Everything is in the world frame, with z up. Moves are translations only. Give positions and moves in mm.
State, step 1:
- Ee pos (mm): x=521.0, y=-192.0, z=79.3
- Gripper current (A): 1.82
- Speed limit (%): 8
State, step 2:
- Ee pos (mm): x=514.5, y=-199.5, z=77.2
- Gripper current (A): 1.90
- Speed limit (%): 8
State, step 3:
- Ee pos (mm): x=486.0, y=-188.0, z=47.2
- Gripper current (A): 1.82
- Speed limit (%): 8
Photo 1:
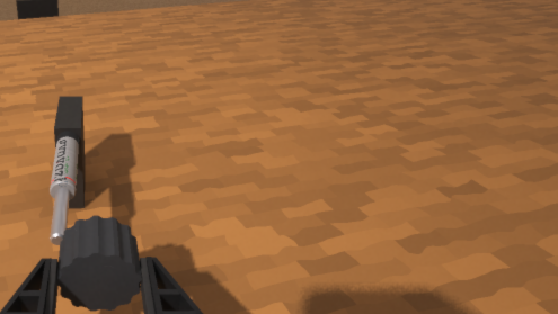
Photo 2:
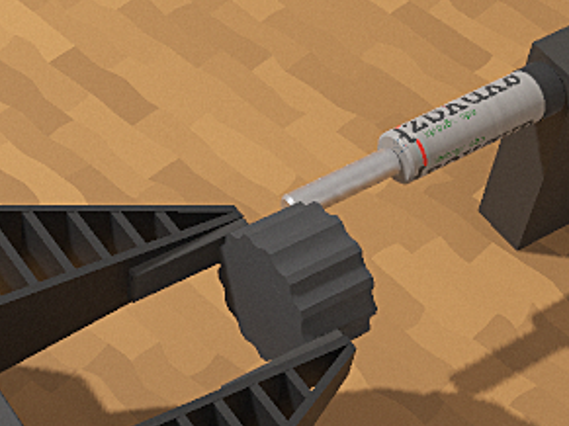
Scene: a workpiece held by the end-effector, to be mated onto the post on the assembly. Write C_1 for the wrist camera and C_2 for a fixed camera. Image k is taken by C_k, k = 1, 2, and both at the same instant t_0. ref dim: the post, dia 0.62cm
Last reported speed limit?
8%

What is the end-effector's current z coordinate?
47.2 mm
